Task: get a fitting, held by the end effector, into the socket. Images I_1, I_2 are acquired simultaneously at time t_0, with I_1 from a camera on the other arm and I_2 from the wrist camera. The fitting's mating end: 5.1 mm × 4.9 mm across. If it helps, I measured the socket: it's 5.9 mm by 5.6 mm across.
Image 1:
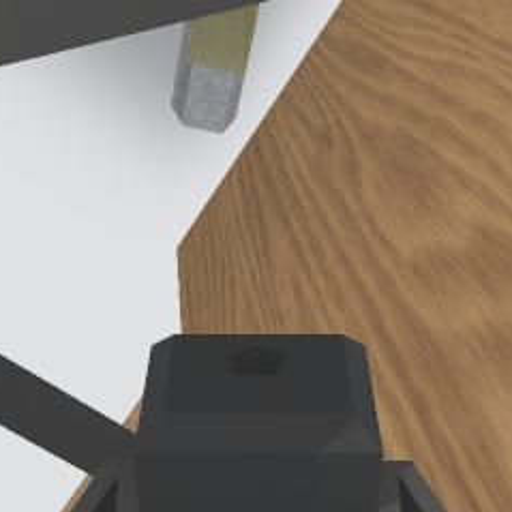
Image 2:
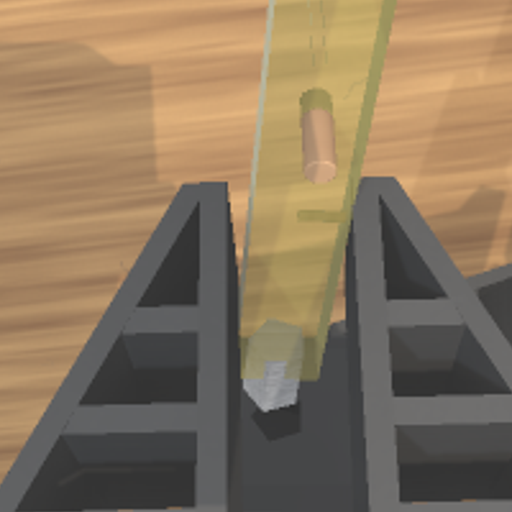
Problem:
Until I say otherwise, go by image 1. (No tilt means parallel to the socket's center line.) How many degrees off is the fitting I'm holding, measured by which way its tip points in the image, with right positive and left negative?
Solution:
-13°
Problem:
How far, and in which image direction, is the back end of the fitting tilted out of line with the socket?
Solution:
13° to the right
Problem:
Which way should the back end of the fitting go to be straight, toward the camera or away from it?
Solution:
Away from the camera, by 7°.
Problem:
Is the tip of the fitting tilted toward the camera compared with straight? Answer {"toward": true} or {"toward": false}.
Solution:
{"toward": false}
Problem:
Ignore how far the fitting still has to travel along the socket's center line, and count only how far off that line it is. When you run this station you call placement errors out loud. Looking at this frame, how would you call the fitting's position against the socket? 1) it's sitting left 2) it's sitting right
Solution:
1
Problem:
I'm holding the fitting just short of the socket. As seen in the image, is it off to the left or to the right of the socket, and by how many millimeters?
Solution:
To the left, 4 mm
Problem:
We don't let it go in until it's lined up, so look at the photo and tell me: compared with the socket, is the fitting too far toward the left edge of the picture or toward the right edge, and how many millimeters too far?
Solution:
Toward the left edge, 4 mm
